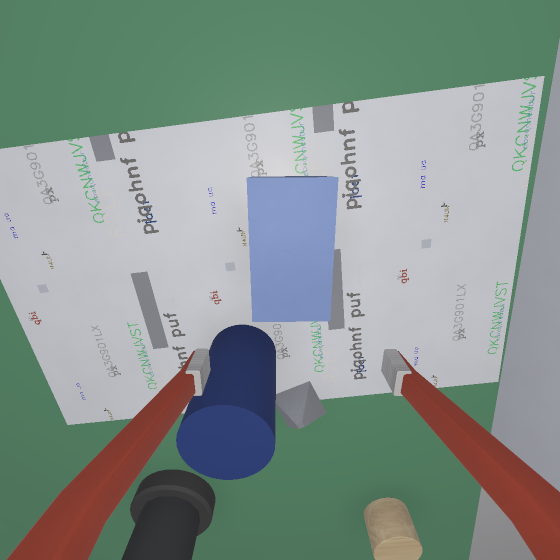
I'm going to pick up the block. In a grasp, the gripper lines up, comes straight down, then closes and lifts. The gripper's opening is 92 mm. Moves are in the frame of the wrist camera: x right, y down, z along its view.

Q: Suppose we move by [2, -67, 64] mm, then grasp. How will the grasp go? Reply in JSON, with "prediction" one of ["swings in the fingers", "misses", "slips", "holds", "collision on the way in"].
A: {"prediction": "holds"}

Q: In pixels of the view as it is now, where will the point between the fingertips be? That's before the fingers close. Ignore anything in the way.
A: [294, 247]

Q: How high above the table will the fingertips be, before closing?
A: 24 mm

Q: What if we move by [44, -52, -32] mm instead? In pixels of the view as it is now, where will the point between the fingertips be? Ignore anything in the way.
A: [402, 257]

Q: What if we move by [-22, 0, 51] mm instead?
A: [261, 340]

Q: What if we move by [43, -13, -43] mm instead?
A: [413, 356]

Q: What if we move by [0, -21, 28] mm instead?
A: [293, 315]

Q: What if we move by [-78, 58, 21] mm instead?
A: [164, 447]

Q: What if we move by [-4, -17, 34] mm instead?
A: [287, 319]

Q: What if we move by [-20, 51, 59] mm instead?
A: [264, 408]
